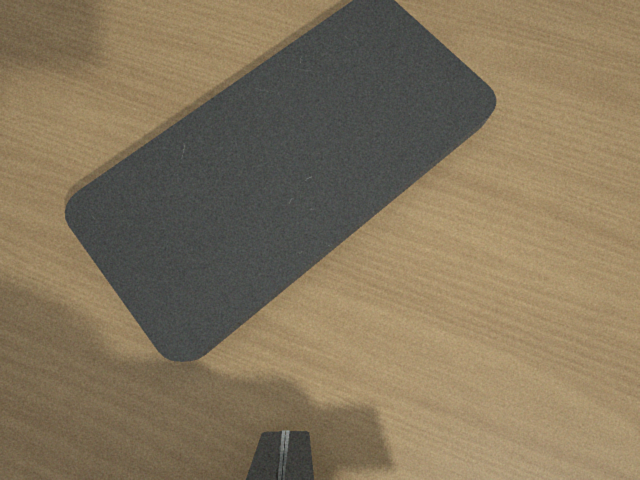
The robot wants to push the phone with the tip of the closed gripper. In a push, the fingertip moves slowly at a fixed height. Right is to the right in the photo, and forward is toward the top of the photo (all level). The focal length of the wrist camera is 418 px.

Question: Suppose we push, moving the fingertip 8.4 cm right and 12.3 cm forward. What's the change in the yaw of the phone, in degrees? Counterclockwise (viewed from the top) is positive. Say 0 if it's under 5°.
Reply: 0

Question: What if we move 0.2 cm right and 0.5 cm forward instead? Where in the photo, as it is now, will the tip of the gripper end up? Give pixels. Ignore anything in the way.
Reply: [294, 417]

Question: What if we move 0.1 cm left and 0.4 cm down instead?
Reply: [282, 433]
